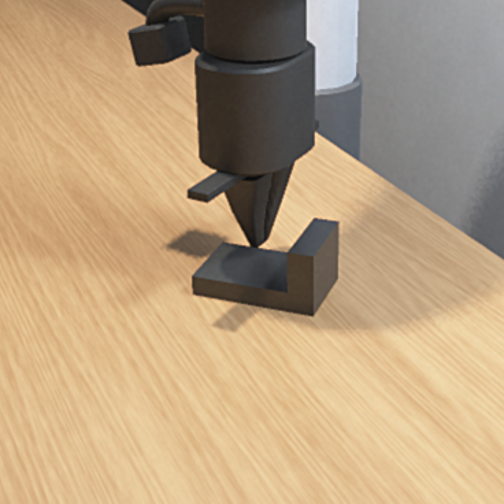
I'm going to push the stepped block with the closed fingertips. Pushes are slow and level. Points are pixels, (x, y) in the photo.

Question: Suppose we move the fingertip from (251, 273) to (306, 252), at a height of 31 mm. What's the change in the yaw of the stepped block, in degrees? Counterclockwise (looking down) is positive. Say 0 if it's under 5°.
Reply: 20
